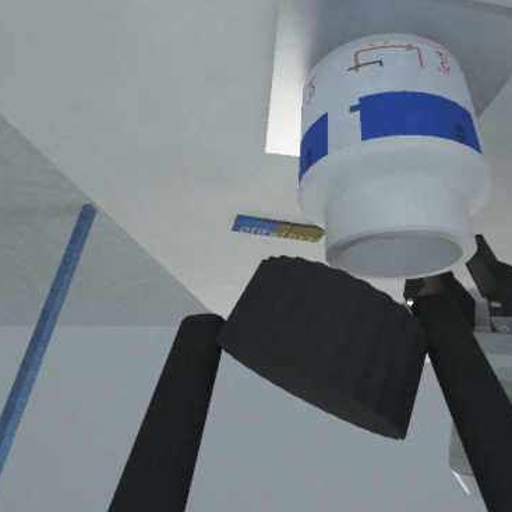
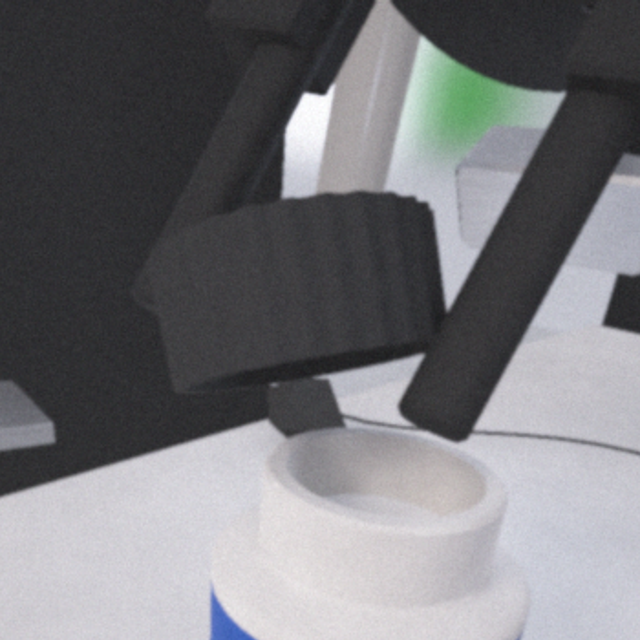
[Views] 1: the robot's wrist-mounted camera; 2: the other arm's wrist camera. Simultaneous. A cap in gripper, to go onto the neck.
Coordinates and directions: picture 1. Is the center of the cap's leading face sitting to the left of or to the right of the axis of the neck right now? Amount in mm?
20 mm left
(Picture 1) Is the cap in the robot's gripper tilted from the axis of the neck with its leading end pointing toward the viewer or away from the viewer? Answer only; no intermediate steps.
Away
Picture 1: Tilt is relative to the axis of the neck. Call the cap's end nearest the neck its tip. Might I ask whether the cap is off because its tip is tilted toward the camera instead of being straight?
No
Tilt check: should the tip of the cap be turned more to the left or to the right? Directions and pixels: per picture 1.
left
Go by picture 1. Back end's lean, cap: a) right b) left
b
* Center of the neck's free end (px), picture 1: (399, 259)
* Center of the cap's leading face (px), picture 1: (338, 308)
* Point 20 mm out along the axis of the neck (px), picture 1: (407, 326)
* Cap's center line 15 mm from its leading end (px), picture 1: (317, 358)
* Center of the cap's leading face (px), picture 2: (312, 369)
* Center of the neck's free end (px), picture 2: (386, 470)
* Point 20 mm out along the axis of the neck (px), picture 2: (403, 367)
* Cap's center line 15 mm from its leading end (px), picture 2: (298, 289)
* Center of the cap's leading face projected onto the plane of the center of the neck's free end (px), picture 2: (305, 440)
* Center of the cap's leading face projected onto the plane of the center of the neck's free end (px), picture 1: (337, 260)
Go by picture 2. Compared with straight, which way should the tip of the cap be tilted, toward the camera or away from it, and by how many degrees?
Away from the camera, 18.6°
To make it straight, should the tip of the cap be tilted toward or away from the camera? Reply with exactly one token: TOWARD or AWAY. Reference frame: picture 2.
AWAY
